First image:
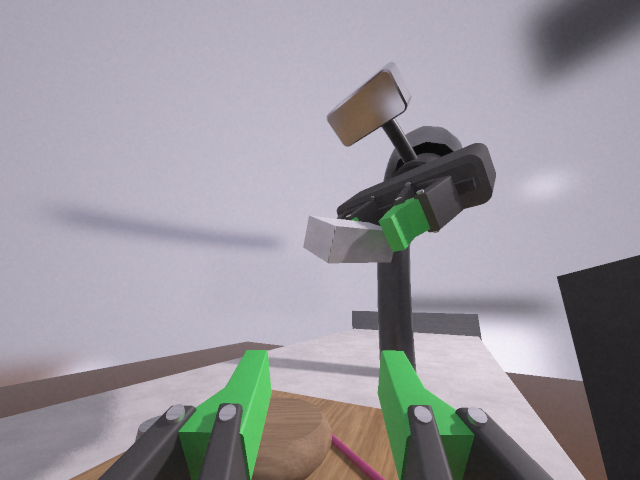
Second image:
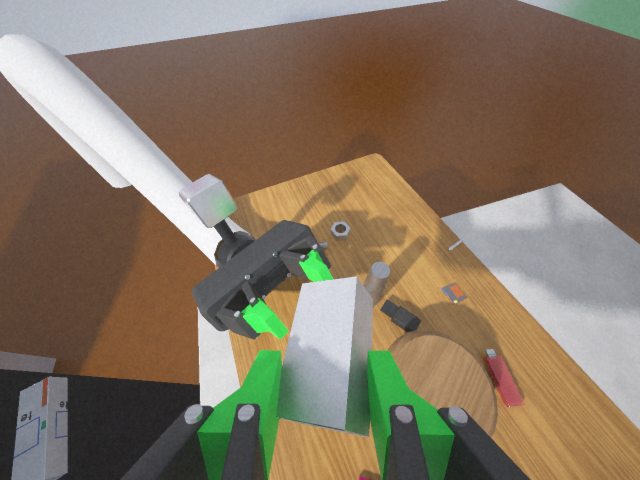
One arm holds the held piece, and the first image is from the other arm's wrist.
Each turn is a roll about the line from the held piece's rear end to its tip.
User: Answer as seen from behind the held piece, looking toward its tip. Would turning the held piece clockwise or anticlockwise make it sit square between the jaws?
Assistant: clockwise
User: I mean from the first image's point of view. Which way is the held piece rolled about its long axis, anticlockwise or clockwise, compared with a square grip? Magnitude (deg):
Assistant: 28 degrees clockwise
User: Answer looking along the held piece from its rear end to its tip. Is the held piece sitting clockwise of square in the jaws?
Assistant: no
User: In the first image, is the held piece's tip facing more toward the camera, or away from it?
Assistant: toward
